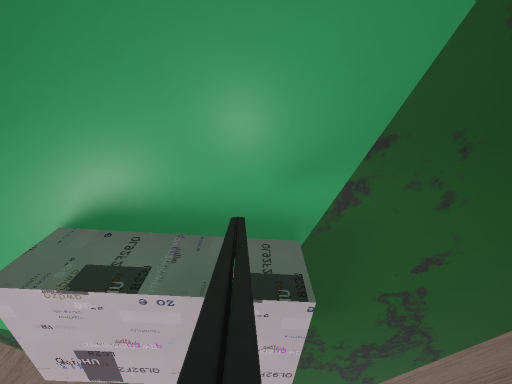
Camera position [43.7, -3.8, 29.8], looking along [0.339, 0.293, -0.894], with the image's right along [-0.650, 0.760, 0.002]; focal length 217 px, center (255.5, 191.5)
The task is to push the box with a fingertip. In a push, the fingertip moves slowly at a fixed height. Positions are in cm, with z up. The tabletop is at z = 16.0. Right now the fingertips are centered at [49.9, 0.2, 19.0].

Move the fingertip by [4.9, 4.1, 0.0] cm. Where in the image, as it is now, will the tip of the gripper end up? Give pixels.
[240, 293]

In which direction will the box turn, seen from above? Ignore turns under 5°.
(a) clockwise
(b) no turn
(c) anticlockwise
a

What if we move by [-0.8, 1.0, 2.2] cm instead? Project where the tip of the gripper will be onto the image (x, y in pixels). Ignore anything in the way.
[259, 245]

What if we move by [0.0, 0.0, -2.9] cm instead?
[241, 197]
